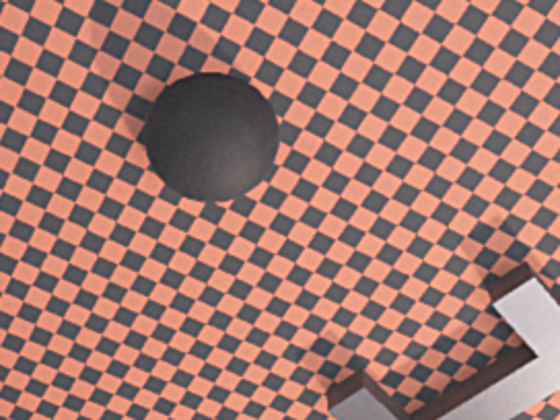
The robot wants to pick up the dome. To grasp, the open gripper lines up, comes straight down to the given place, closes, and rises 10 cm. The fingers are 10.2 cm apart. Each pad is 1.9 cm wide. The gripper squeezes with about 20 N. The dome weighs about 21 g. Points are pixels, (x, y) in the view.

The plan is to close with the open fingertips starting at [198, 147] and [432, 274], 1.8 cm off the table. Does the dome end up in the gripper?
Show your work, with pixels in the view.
Way in: a finger hits the dome at [194, 159].
Answer: No
